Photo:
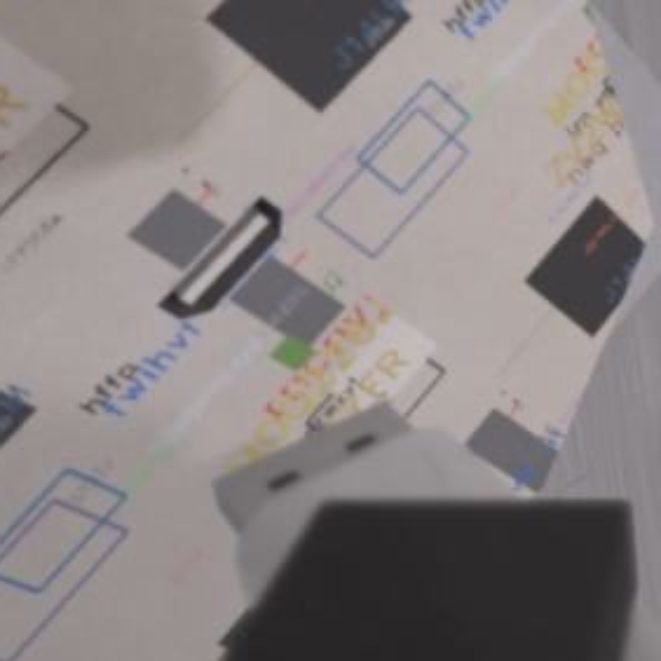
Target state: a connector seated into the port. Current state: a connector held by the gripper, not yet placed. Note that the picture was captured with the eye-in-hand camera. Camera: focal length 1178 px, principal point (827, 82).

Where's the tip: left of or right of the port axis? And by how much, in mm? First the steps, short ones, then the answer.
Tip at (305, 459), port at (227, 261)
Gap along the axis ≈ 36.7 mm
Pushed straight in, it lands at (168, 283)
Its miss has a component of 62.9 px left
Scale that way ≈ 10.8 px/mm
Offset = 62.9 / 10.8 = 5.8 mm
Answer: Left, 5.8 mm

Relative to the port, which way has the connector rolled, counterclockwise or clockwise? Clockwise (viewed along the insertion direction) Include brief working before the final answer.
Across its tip, its midline runs from (216, 502) to (387, 420)
Matched to the port, that would run from (243, 534) to (365, 387)
So it's rolled about 35° clockwise
Answer: Clockwise

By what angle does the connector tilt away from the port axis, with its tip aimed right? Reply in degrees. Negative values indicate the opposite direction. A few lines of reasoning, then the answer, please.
Tip at (305, 459)
10 mm back along its center line: (360, 520)
If it were straight, that would be at (356, 524)
The difference has a component of 4.7 px right
At about 14.45 px/mm, that's 4.7 / 14.45 = 0.3 mm
Its back end leans asin(0.3 / 10) = 2° that way, so its tip points left
Answer: -2
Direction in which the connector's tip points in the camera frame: [-0.71, -0.25, 0.66]
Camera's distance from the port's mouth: 14.1 cm
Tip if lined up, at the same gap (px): (374, 426)
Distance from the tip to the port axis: 5.8 mm
